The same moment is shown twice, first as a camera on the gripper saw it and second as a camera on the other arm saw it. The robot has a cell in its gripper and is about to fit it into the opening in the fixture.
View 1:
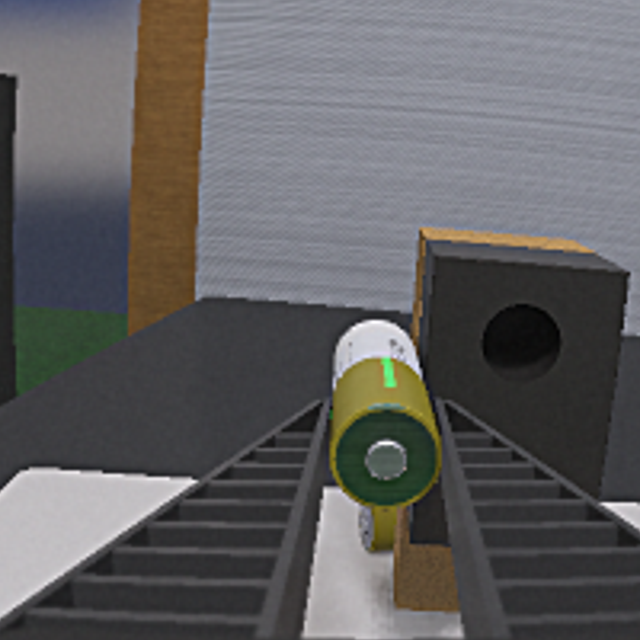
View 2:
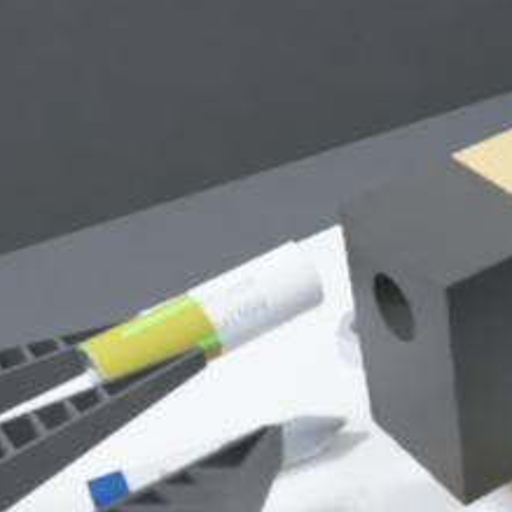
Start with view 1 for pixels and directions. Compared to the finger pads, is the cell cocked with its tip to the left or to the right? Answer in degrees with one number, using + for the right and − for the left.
-2

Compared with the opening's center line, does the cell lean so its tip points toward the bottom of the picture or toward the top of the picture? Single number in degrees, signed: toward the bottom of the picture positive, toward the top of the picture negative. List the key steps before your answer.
Tip at (375, 359)
50 mm back along its center line: (382, 423)
If it were straight, that would be at (375, 416)
The difference has a component of 6.7 px toward the bottom of the picture
At about 4.67 px/mm, that's 6.7 / 4.67 = 1.4 mm
Its rear end leans asin(1.4 / 50) = 2° that way, so its tip points toward the top of the picture
=> -2

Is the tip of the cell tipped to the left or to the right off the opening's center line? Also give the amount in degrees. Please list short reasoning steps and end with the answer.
Tip at (375, 359)
50 mm back along its center line: (382, 423)
If it were straight, that would be at (375, 416)
The difference has a component of 7.4 px to the right
At about 4.89 px/mm, that's 7.4 / 4.89 = 1.5 mm
Its rear end leans asin(1.5 / 50) = 2° that way, so its tip points to the left
=> 2° left

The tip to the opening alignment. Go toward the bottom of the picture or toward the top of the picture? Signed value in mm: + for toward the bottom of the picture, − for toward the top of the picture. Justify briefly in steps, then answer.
Tip at (375, 359), opening at (521, 343)
Gap along the axis ≈ 7.0 mm
Pushed straight in, it lands at (375, 353)
Its miss has a component of 10.3 px toward the bottom of the picture
Scale that way ≈ 3.68 px/mm
Offset = 10.3 / 3.68 = 2.8 mm
=> -2.8
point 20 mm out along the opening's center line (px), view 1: (534, 361)
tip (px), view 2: (305, 274)
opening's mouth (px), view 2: (393, 308)
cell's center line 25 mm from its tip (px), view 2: (235, 310)
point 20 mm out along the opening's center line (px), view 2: (333, 336)
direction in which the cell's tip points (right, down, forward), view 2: [0.78, -0.48, 0.40]
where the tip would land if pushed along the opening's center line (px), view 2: (325, 266)
